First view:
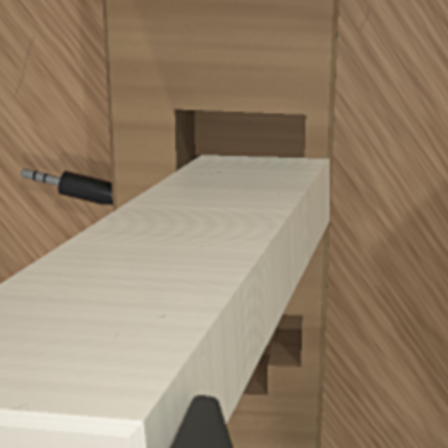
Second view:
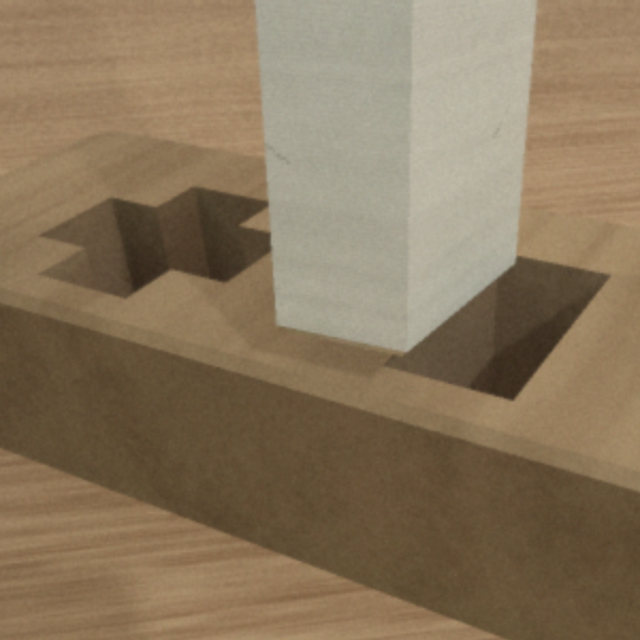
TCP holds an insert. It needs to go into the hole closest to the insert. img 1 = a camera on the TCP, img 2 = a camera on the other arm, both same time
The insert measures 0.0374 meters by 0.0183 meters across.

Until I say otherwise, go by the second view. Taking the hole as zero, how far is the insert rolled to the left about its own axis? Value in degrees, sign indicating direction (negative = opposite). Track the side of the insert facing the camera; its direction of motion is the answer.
-2
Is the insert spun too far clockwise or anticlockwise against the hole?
anticlockwise
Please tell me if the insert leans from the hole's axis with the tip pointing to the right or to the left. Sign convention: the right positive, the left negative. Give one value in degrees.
-2
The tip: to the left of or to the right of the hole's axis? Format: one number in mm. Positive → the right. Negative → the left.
-14.0
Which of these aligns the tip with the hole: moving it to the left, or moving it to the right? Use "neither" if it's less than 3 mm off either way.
Right
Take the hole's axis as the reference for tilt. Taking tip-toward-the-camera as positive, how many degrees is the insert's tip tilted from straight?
8 degrees
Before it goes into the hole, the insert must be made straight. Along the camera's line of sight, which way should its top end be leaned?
Toward the camera
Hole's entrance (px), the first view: (240, 144)
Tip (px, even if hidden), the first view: (266, 187)
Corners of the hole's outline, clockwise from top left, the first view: (174, 109), (306, 114), (304, 178), (176, 173)
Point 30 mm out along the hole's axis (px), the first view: (223, 164)
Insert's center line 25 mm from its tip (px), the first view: (243, 211)
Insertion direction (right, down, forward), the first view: [0.01, -0.29, 0.96]
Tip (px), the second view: (406, 299)
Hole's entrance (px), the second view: (504, 317)
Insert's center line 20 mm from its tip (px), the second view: (408, 148)
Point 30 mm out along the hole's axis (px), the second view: (516, 97)
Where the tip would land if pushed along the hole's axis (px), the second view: (406, 325)
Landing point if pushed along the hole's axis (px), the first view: (268, 183)
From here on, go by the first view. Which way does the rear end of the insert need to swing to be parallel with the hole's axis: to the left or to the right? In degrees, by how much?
8 degrees right
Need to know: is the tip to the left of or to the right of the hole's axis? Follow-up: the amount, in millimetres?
7.9 mm right
